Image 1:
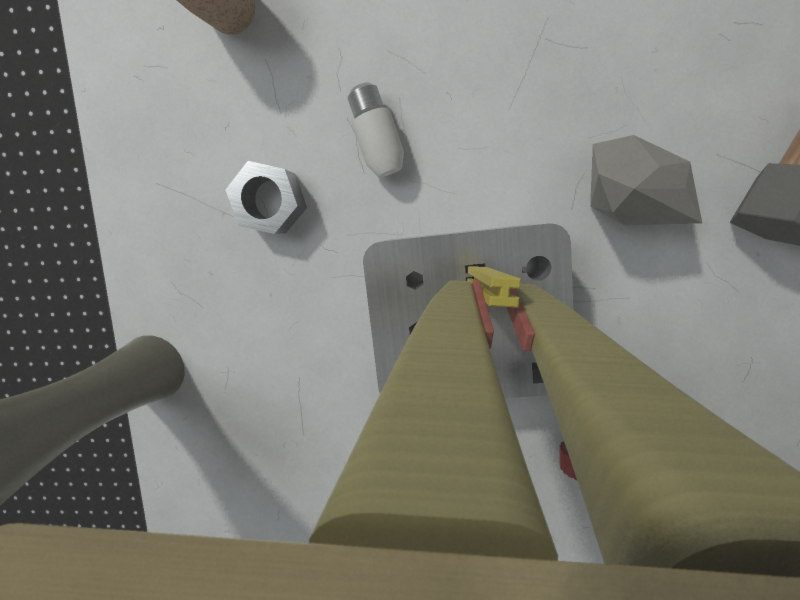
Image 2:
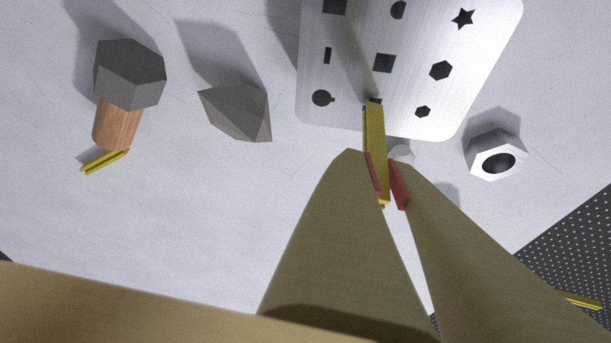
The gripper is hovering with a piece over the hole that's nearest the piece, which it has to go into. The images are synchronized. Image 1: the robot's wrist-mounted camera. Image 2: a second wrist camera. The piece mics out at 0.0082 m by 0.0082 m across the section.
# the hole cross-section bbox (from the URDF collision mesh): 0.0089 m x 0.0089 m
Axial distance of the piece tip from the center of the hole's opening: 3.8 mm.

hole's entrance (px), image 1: (475, 274)
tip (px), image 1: (477, 276)
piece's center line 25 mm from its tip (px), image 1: (485, 281)
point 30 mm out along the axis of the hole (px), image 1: (486, 283)
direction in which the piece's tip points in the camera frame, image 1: [0.06, -0.13, 0.99]
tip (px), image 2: (372, 108)
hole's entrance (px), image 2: (371, 105)
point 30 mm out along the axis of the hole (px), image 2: (374, 141)
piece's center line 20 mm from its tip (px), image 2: (373, 133)
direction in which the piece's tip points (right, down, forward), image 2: [0.11, -0.74, 0.66]
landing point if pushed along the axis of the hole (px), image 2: (372, 104)
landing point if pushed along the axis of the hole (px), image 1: (475, 275)
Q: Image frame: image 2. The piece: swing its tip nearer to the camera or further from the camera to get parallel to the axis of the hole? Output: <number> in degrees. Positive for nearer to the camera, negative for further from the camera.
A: -2
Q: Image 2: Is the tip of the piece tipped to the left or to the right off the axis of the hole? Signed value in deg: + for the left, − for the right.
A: -1
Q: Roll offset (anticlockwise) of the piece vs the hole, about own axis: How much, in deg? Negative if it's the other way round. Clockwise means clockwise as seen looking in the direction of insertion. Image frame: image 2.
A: -9
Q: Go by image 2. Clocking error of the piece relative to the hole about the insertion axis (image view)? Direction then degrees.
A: CW 9 deg
